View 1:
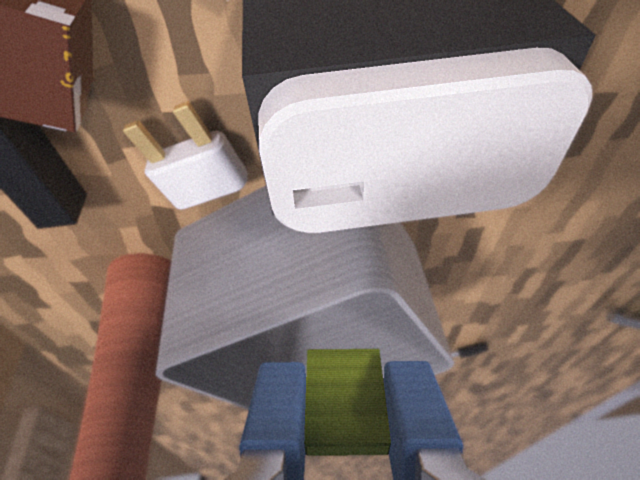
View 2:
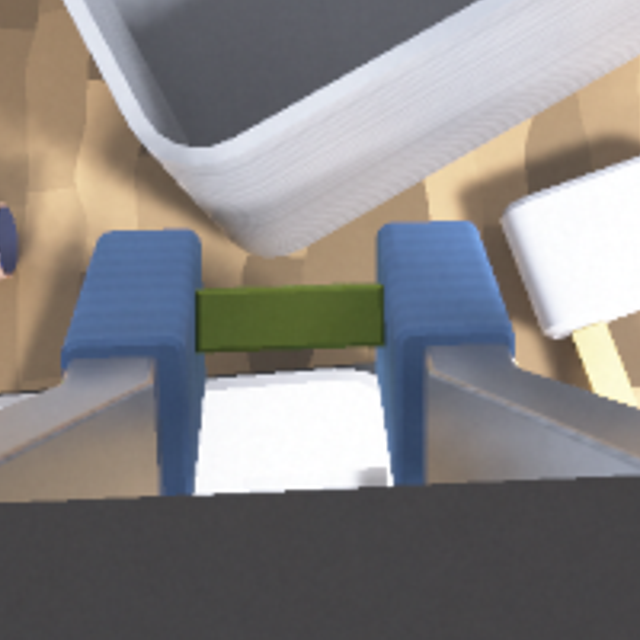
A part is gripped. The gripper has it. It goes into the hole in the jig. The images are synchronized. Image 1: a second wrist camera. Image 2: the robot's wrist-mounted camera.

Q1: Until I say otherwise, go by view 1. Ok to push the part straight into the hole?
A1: No. Swing the part's back end 5.7° right and 9.7° to the far side, pivoting on its leading end. Twist it 2.4° counterclockwise, as seen from its back end. Shift the part 3 mm right and 19 mm to the near side. Then push it straight in.

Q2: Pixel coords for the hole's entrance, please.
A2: (328, 195)

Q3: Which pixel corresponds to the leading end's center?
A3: (343, 354)

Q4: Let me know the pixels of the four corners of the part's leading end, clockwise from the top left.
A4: (309, 349), (377, 348), (376, 359), (309, 360)

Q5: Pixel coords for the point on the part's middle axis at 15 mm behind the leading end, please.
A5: (345, 414)

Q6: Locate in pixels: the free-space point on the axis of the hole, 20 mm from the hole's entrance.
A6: (339, 255)

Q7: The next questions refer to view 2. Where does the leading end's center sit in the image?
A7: (290, 311)

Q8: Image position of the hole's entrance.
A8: (316, 499)

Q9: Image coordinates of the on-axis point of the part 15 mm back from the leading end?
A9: (290, 316)

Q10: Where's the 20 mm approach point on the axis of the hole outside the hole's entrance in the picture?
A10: (298, 499)

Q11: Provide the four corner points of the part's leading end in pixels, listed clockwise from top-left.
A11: (213, 291), (365, 286), (367, 331), (213, 337)

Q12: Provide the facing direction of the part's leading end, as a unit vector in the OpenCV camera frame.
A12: [-0.07, 0.18, 0.98]

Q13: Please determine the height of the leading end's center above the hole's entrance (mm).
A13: 36

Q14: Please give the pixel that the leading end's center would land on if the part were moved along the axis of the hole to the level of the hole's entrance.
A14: (322, 346)

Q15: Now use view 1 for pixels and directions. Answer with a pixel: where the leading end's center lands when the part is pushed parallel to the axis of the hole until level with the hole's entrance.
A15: (324, 241)

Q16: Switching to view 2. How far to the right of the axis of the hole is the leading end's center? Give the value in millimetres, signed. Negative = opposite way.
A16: +1

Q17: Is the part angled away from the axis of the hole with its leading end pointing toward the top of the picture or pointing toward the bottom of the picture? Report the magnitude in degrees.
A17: 8.8° up

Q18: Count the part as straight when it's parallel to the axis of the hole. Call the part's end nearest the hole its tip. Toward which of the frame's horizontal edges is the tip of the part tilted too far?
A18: Toward the top edge
